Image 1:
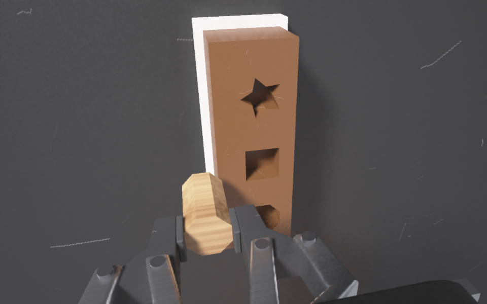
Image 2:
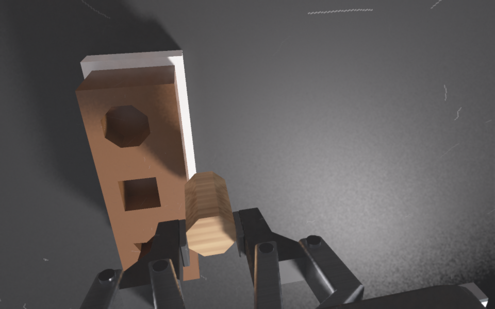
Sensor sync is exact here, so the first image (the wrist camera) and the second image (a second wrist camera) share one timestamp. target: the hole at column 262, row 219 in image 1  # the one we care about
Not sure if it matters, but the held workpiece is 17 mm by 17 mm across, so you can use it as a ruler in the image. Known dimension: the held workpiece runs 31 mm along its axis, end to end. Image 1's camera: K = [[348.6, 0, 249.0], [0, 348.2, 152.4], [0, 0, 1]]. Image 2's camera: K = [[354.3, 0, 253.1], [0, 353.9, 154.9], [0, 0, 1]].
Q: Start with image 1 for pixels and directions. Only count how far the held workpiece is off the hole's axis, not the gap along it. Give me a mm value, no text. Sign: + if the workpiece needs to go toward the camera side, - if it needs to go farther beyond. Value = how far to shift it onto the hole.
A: -32.4
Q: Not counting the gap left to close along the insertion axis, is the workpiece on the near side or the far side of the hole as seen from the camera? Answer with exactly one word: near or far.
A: near
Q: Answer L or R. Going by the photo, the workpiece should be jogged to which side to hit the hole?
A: R
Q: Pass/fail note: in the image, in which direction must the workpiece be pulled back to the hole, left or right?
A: Right
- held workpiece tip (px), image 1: (202, 189)
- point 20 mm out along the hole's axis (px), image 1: (272, 247)
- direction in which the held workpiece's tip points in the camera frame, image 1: [-0.19, -0.46, 0.87]
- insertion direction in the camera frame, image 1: [-0.19, -0.46, 0.87]
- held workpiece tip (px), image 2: (205, 189)
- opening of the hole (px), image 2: (126, 127)
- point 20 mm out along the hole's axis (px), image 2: (118, 149)
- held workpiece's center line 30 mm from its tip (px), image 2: (211, 235)
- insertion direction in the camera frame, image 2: [-0.19, -0.46, 0.87]
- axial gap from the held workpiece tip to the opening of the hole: 8.5 mm
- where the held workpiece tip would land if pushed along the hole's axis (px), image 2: (204, 178)
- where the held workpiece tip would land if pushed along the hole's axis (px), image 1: (201, 179)
